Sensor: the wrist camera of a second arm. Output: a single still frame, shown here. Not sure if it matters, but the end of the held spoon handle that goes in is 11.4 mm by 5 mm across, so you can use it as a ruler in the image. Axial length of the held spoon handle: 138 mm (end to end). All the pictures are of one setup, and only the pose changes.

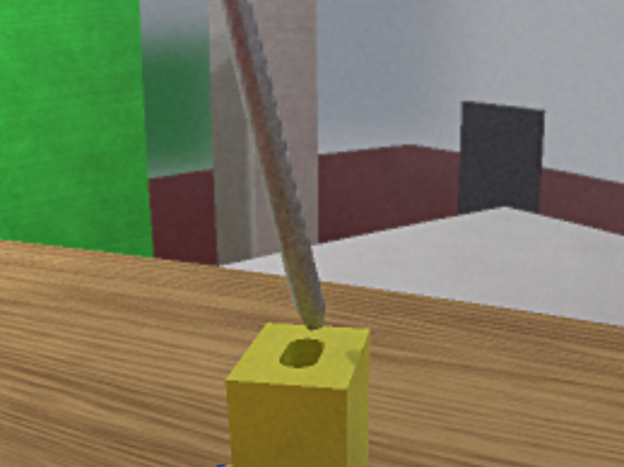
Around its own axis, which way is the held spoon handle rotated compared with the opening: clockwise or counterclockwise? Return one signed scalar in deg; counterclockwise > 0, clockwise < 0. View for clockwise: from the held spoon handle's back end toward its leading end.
22
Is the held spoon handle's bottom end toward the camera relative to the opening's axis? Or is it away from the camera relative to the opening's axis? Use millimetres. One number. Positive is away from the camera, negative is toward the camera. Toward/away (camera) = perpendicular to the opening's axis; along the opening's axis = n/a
2.3
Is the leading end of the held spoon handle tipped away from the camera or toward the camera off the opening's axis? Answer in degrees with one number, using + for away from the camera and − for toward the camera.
0
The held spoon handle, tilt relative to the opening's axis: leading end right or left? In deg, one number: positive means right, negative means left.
12
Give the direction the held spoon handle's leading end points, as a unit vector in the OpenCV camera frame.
[0.21, 0.89, 0.40]

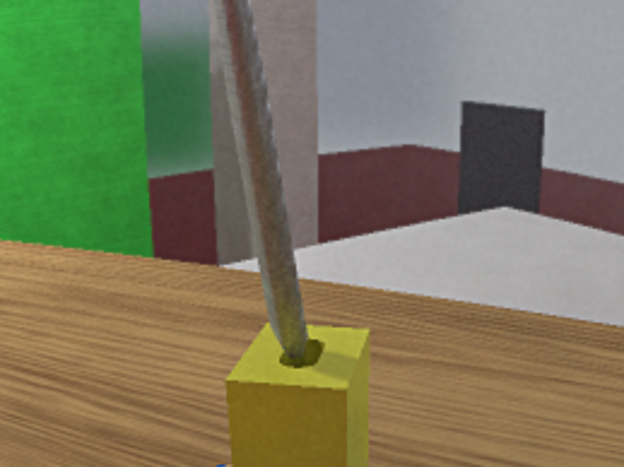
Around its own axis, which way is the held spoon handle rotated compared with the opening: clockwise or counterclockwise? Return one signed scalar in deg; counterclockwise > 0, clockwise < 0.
30
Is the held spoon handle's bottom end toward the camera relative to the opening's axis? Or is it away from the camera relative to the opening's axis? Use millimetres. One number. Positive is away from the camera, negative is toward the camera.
0.3
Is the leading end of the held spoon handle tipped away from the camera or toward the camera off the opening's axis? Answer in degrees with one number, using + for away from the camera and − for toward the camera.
6
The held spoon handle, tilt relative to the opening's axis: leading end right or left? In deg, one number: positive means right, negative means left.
8
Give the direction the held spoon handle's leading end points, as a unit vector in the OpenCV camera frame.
[0.12, 0.86, 0.50]

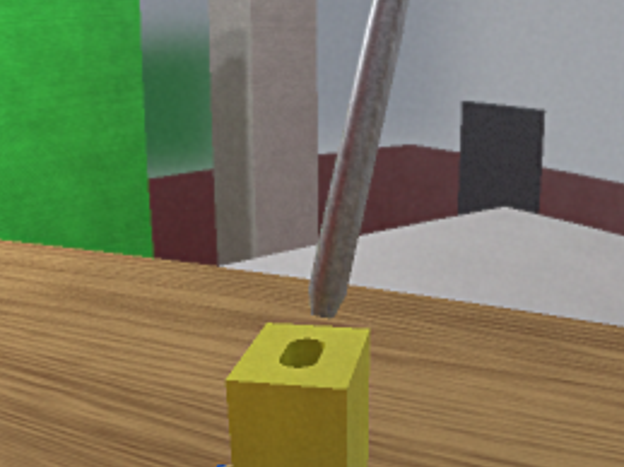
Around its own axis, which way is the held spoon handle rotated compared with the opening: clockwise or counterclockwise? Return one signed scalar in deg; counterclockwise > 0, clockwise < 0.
-2
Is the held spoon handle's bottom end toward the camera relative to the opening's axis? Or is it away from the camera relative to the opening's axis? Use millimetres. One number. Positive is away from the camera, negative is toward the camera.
-11.7
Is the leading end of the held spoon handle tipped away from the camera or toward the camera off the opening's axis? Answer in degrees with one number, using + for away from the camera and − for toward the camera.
-17
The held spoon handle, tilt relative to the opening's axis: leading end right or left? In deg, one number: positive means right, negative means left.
-13
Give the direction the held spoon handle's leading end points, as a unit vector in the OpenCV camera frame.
[-0.21, 0.97, 0.10]

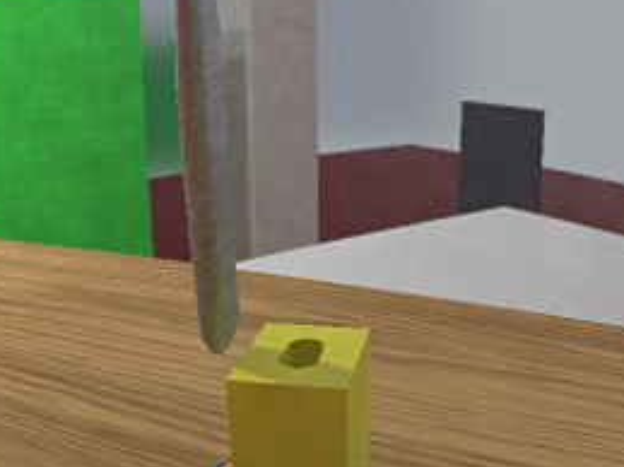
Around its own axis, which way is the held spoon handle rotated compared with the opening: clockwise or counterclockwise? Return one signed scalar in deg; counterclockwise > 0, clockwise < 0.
-3
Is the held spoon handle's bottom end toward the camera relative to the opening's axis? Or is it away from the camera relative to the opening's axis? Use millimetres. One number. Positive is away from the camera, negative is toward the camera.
4.0
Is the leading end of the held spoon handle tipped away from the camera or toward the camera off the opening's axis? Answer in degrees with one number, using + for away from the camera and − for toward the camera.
9
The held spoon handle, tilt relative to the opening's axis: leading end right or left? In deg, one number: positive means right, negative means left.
1
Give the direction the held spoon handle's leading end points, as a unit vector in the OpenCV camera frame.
[0.00, 0.84, 0.54]

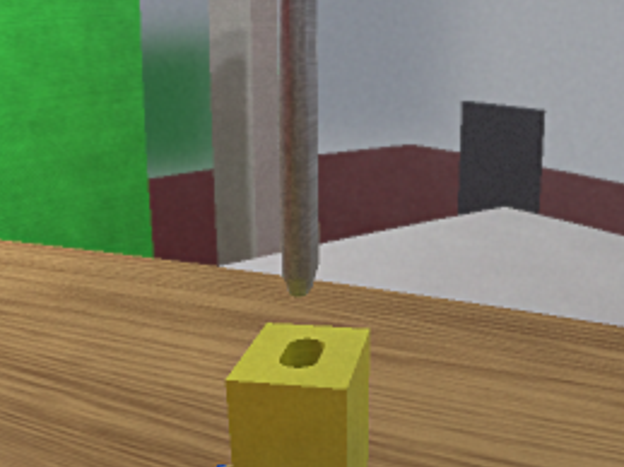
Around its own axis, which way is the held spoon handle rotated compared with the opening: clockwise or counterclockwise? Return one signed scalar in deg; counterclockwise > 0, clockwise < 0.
0
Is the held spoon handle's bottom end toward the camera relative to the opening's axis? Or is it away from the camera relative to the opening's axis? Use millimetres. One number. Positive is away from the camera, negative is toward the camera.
0.0
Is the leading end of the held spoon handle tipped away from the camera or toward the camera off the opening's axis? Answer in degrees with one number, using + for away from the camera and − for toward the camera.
0
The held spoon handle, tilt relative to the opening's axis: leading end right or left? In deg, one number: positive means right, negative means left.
0
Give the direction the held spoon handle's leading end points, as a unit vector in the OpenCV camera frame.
[0.00, 0.92, 0.40]

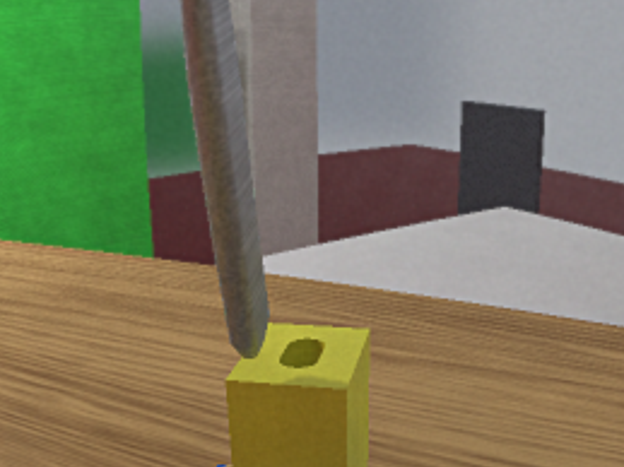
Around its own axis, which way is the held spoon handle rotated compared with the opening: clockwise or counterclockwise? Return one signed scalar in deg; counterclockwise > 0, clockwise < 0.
-1
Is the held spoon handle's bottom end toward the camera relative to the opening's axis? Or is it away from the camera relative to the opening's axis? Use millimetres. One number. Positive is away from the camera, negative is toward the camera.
-6.8
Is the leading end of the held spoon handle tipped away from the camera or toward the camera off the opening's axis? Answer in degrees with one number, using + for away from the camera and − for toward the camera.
14
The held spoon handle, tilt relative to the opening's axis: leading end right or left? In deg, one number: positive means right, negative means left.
4
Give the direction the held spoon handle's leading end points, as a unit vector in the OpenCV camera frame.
[0.05, 0.79, 0.61]

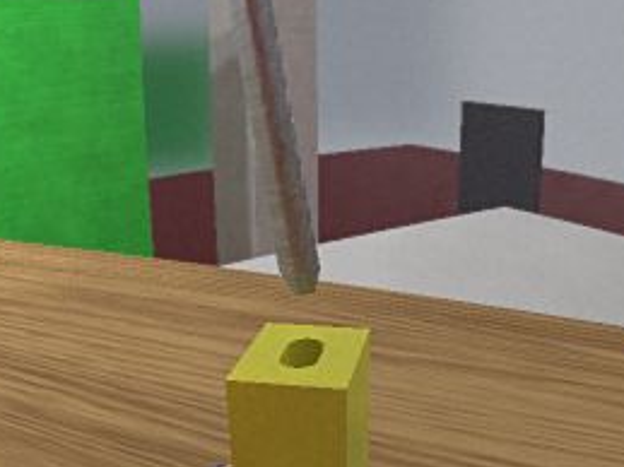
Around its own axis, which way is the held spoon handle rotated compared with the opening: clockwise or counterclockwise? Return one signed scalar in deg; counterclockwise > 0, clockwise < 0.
35
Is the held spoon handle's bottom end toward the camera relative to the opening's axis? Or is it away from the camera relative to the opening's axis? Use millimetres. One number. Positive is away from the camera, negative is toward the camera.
-0.1
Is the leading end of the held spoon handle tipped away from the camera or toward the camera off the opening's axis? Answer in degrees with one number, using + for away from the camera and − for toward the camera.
-8
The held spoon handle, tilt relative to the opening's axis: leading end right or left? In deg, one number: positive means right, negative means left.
9
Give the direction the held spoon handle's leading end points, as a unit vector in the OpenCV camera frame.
[0.17, 0.95, 0.28]

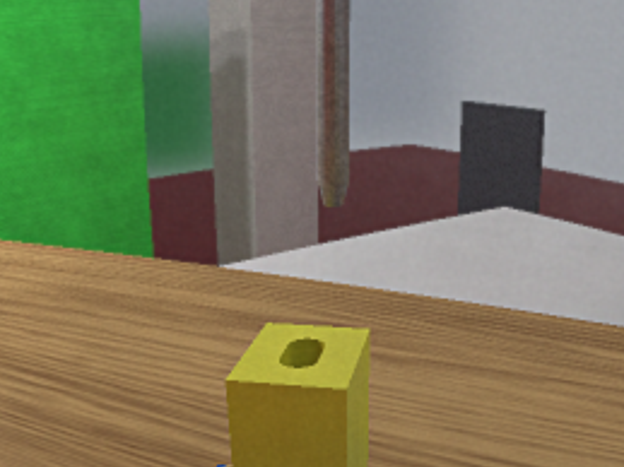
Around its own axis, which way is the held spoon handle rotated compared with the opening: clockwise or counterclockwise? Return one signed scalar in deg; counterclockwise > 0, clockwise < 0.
14
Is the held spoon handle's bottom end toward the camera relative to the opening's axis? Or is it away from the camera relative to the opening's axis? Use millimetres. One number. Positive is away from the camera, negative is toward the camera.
-0.7
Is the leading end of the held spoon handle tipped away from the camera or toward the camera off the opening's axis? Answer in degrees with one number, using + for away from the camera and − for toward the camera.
-4
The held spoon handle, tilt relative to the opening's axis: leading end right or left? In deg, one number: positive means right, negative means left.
0
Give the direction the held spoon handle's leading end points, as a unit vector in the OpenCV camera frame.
[-0.01, 0.94, 0.33]
